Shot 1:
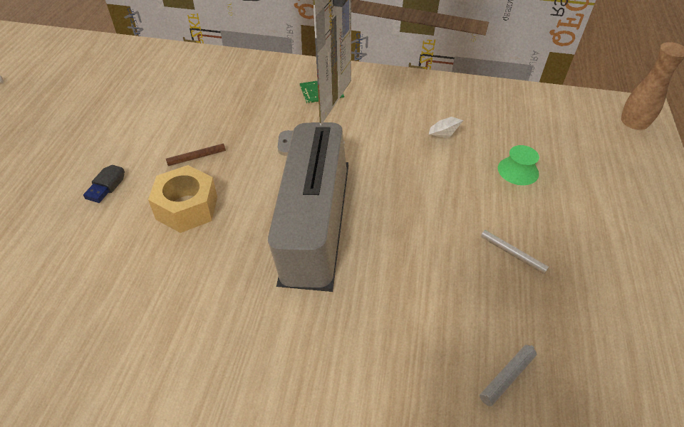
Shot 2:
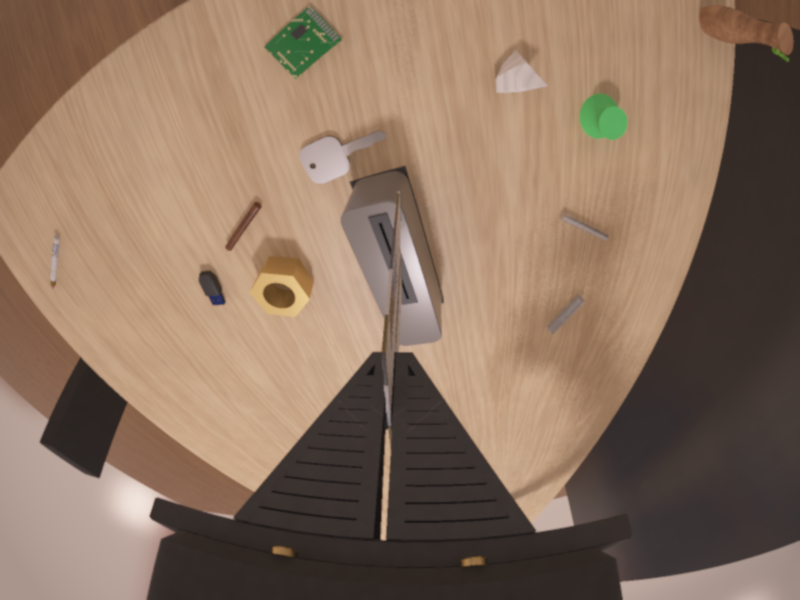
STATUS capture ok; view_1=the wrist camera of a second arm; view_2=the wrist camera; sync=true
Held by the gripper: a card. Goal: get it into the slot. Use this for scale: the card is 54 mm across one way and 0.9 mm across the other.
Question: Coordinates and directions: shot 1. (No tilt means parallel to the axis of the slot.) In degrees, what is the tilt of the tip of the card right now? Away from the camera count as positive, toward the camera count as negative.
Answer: -3°
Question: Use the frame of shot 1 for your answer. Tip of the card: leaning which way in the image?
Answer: Left
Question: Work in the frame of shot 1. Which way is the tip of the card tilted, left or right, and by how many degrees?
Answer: Left, 4 degrees
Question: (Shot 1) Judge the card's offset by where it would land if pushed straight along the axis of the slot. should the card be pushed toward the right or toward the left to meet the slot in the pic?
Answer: toward the left
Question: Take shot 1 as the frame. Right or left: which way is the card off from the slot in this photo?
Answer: It's off to the right.
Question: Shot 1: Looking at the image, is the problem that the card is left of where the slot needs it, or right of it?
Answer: It's right of it.
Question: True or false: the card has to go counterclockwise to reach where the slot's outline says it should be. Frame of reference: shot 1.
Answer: True.
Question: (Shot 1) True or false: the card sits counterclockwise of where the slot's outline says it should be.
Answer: False.
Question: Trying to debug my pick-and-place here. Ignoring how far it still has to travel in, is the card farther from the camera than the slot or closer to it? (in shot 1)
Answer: Farther
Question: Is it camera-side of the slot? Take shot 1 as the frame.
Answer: No.
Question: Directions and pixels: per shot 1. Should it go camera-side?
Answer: Yes.
